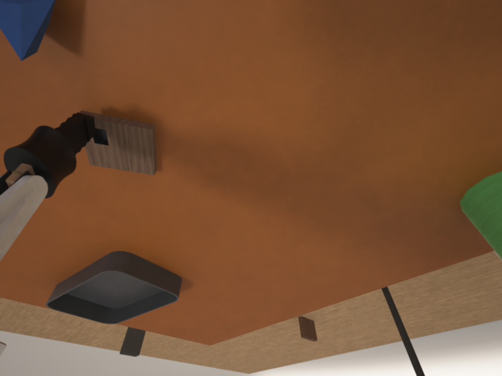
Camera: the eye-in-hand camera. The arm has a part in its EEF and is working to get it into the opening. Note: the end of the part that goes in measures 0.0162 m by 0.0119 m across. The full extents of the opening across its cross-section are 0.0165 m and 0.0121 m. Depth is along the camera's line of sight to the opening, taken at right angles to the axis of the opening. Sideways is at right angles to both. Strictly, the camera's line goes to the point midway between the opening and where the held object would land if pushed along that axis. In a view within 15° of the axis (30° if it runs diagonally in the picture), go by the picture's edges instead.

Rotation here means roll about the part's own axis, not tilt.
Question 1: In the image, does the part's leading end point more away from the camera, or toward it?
away
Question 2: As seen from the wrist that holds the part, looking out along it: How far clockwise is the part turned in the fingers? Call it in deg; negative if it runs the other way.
16
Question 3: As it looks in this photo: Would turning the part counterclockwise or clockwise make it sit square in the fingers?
counterclockwise
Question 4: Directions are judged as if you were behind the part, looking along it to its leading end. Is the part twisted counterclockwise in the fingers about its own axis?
no
